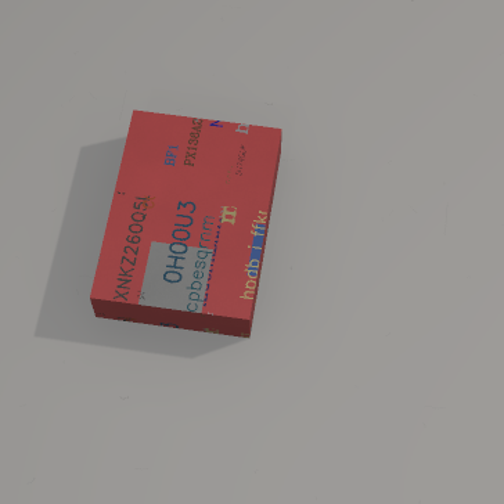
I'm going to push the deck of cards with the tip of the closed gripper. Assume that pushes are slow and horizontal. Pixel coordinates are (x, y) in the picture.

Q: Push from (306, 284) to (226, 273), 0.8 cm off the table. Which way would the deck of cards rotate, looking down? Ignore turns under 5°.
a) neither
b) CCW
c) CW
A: c
